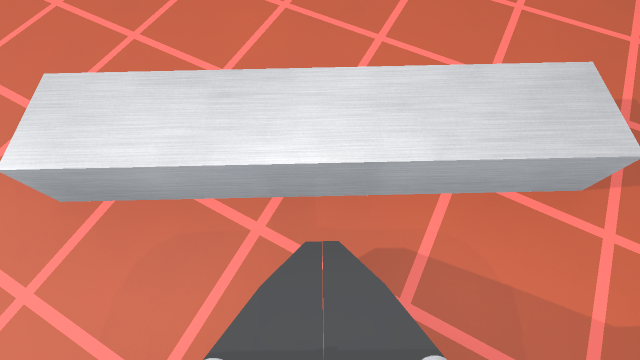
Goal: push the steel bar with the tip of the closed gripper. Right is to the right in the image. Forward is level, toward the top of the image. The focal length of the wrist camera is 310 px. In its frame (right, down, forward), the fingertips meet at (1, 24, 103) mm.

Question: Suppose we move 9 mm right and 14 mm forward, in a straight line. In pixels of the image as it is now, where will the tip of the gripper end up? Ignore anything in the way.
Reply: (349, 211)

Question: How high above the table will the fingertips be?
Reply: 13 mm

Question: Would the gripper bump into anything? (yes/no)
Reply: no

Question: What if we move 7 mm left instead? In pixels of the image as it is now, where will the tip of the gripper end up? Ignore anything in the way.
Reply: (300, 251)
